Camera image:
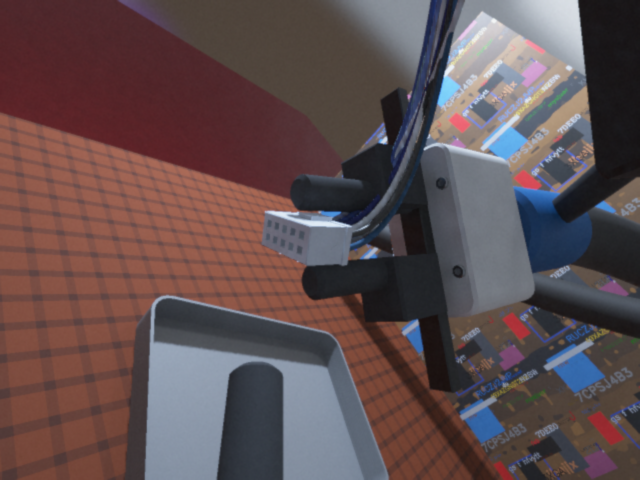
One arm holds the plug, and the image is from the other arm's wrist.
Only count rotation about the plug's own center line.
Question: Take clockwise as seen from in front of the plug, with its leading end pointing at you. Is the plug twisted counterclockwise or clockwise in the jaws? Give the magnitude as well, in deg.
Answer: clockwise, 23.8 degrees
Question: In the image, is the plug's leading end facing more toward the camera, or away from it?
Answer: toward
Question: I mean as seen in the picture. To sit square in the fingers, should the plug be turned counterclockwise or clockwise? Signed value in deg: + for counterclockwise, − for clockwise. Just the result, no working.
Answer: 23.8
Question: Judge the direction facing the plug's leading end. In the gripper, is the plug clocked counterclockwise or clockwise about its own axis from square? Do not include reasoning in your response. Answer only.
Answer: clockwise
